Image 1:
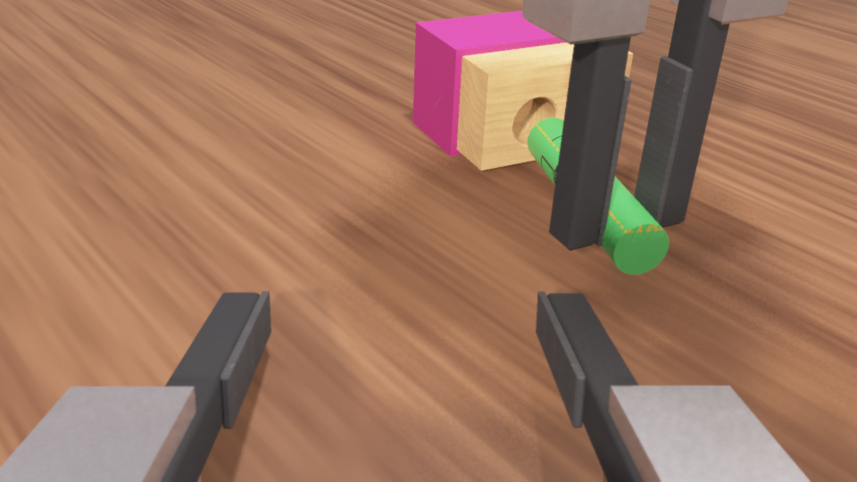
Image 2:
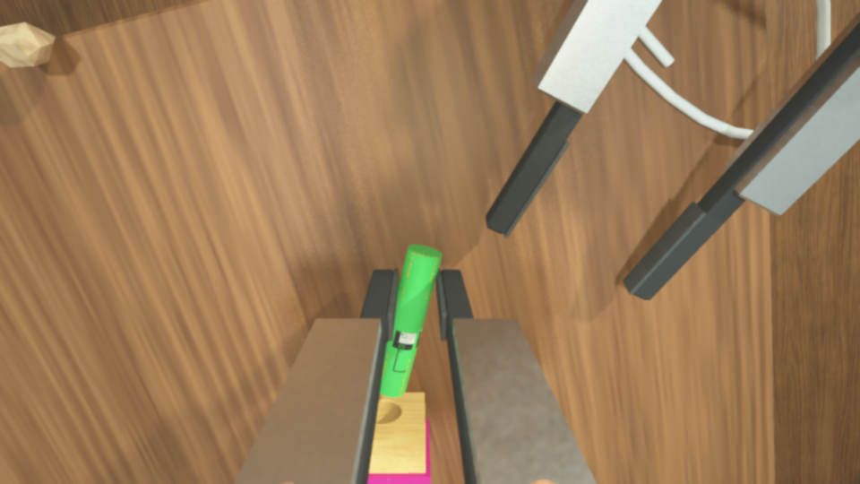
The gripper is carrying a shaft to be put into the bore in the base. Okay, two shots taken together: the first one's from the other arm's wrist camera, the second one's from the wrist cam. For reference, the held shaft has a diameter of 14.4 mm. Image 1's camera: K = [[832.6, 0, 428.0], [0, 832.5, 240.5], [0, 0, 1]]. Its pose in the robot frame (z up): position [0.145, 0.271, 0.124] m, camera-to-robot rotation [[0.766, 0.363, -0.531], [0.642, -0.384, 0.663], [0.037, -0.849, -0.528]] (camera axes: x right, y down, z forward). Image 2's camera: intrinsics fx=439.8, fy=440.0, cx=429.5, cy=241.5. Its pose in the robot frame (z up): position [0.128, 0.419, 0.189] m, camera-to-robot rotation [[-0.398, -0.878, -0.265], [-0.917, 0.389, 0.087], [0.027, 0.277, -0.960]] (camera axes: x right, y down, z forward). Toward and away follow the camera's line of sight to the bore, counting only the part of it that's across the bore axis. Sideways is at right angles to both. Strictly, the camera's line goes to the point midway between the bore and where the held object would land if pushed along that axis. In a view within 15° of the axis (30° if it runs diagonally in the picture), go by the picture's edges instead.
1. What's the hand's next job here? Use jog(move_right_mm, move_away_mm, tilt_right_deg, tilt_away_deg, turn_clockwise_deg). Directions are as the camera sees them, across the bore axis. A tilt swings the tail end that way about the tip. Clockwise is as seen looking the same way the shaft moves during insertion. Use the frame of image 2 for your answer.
jog(-3.1, 0.4, -13, 2, 0)
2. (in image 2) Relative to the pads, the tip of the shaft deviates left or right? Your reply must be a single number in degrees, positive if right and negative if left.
-13
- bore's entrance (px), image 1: [535, 122]
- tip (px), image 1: [549, 139]
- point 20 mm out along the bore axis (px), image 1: [570, 147]
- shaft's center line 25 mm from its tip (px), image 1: [578, 174]
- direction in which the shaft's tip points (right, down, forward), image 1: [-0.22, -0.51, 0.83]
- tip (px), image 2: [389, 387]
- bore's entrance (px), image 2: [383, 411]
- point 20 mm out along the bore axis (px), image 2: [382, 372]
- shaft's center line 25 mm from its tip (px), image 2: [402, 338]
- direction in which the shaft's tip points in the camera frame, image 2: [-0.24, 0.93, 0.28]
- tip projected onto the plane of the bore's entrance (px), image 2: [390, 411]
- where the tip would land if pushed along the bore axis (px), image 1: [527, 123]
